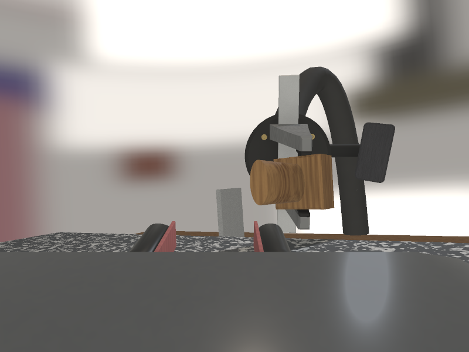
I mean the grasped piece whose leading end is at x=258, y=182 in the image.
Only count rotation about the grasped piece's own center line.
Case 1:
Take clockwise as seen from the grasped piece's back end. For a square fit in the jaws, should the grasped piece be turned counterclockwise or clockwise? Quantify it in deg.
Counterclockwise, 9°
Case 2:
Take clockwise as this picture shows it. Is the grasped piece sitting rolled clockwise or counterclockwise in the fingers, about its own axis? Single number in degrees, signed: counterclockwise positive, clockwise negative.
9
